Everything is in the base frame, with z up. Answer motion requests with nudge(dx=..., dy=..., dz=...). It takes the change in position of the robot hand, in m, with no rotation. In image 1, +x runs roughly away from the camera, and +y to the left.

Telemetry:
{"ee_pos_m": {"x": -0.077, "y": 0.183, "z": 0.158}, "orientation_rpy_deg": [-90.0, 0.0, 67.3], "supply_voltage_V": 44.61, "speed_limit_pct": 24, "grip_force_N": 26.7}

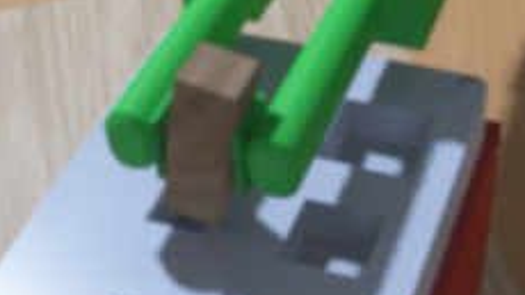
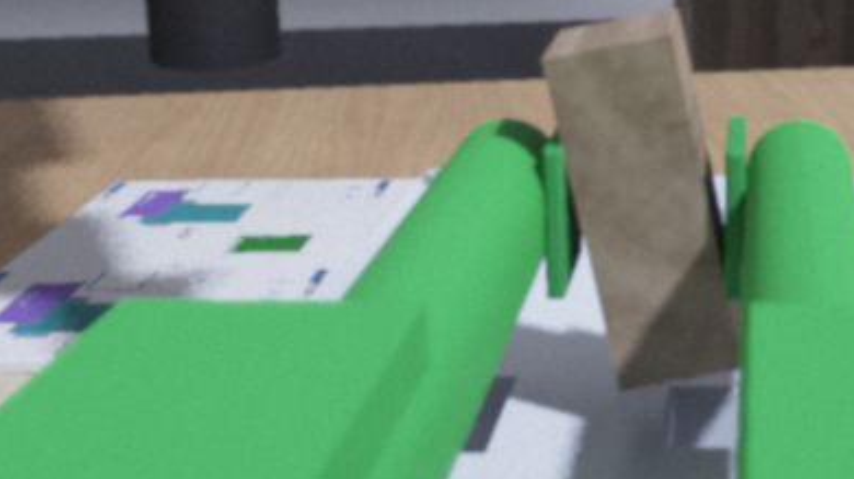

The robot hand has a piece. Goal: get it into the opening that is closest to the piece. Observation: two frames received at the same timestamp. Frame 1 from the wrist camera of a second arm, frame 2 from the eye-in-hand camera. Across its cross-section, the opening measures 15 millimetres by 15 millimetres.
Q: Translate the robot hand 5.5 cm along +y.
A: nudge(dx=0.000, dy=0.055, dz=0.000)

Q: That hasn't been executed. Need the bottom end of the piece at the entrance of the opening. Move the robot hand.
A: nudge(dx=0.005, dy=0.004, dz=-0.006)

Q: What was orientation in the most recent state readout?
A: [-90.0, 0.0, 67.3]
